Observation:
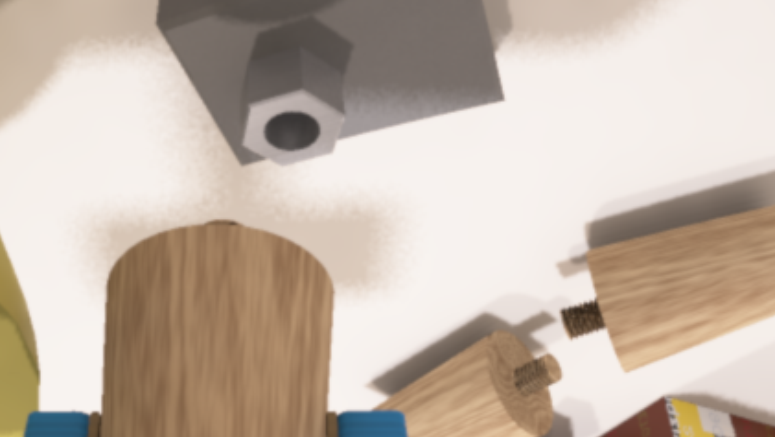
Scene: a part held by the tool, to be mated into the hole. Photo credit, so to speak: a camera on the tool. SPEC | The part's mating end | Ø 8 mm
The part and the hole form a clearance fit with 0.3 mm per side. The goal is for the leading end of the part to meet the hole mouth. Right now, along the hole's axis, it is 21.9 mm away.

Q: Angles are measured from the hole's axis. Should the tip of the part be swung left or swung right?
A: It should be swung left.
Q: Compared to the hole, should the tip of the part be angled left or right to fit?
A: Left.
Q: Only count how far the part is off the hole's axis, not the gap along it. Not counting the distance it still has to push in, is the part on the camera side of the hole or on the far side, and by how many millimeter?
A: On the camera side, 2.0 mm.
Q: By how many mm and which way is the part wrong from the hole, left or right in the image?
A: 10.0 mm left
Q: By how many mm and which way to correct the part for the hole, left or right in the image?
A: 10.0 mm right
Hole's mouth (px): (292, 131)
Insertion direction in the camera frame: [-0.06, -0.89, 0.45]
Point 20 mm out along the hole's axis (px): (297, 232)
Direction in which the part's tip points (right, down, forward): [-0.02, -0.88, 0.47]
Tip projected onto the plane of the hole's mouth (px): (225, 123)
